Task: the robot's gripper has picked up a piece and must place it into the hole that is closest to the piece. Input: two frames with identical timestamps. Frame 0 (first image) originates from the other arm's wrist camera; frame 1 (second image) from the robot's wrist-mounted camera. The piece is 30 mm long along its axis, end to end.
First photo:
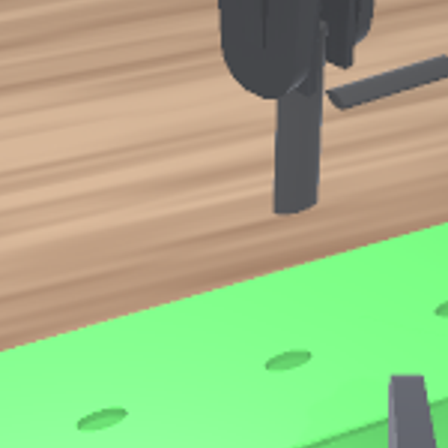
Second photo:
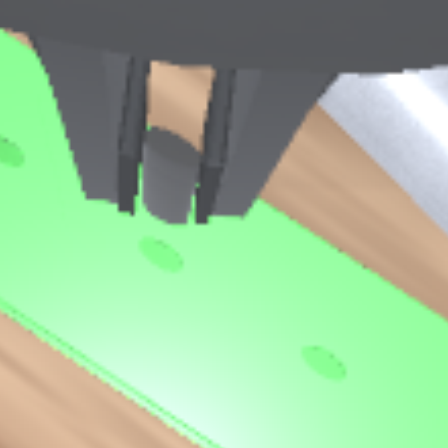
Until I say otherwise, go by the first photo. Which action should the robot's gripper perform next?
Twist the piece 3 degrees clockwise, as seen from its top. Then push it straight in.

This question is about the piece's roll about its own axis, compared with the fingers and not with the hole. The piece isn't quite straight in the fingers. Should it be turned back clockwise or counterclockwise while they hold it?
It should be turned back counterclockwise, 24 degrees.

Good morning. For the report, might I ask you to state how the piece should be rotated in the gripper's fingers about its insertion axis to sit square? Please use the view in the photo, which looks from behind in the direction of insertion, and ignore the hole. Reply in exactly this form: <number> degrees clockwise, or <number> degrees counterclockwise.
24 degrees counterclockwise

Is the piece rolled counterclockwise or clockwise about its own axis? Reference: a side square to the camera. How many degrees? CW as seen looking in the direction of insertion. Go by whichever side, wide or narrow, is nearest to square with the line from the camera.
counterclockwise, 30 degrees
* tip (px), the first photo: [295, 205]
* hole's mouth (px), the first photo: [288, 360]
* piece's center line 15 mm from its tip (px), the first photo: [299, 120]
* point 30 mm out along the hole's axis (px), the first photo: [294, 206]
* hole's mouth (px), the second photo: [161, 255]
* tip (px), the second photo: [164, 210]
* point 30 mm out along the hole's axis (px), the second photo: [167, 210]
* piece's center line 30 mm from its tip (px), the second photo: [172, 146]
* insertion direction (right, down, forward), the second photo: [-0.04, 0.23, 0.97]
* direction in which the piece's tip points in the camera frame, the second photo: [-0.04, 0.23, 0.97]
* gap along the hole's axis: 30 mm
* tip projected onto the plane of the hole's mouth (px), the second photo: [159, 254]
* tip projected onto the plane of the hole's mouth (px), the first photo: [289, 359]

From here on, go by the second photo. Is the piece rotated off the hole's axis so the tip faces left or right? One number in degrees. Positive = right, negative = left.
0
